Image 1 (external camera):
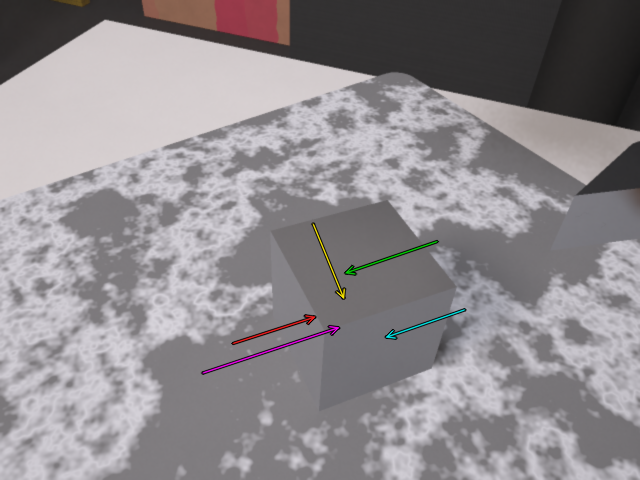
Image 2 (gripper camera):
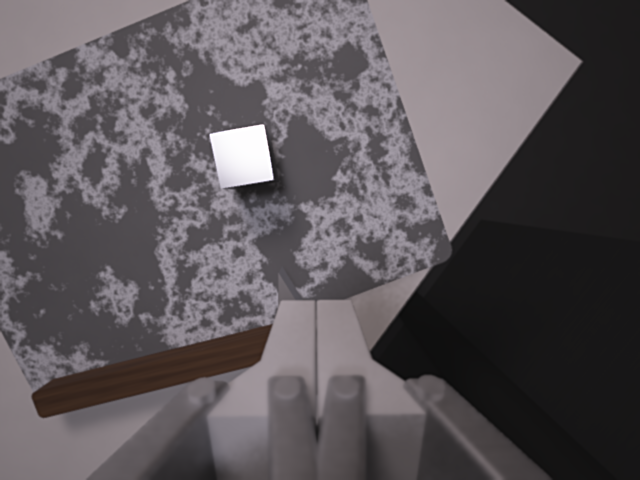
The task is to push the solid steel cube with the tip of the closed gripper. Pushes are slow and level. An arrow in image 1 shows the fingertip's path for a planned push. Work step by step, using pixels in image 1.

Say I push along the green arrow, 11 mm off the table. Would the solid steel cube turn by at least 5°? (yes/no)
Center of mass: [354, 302]
Path: [437, 241] to [346, 272]
Looking along the push, its line passes 18 mm right of the center of mass.
Pushing on the right turns it counterclockwise.
Answer: yes
